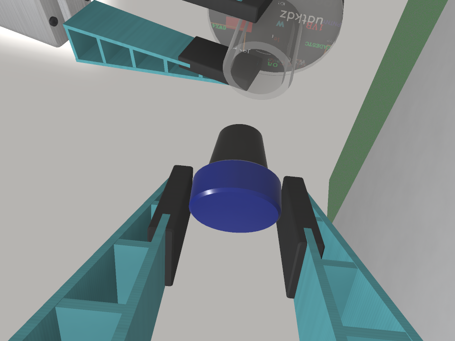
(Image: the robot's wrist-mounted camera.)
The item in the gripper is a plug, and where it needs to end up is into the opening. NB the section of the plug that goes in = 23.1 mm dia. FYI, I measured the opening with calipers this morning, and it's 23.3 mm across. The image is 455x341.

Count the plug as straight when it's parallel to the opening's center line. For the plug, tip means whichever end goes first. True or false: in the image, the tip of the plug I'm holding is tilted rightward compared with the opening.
False

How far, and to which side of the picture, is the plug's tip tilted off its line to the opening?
9° to the left

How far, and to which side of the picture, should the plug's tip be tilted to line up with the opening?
9° to the right

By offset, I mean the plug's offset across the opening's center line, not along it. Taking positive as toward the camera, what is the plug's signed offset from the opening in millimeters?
-11 mm

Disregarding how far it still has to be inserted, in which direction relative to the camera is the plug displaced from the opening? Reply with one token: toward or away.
away

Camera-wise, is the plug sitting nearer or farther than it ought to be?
farther
